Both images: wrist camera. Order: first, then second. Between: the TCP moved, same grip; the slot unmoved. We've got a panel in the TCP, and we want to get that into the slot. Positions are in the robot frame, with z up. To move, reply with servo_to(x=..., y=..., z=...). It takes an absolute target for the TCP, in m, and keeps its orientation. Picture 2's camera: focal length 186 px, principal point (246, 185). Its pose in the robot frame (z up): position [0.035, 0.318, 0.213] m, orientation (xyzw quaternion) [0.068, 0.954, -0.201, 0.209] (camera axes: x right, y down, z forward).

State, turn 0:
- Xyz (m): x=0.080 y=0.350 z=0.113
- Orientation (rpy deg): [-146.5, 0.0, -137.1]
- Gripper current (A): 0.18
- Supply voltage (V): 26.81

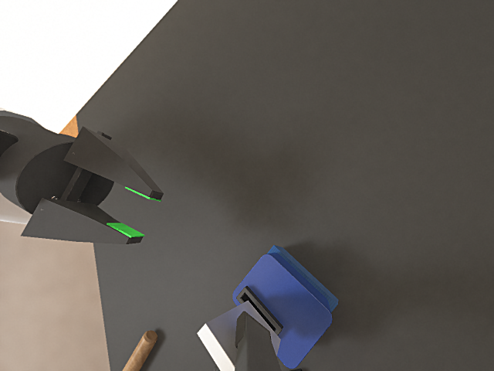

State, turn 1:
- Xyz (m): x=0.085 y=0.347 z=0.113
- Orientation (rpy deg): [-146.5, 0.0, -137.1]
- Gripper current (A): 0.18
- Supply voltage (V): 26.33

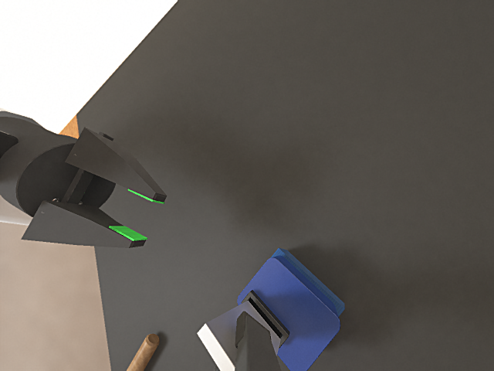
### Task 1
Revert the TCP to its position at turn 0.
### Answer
servo_to(x=0.080, y=0.350, z=0.113)
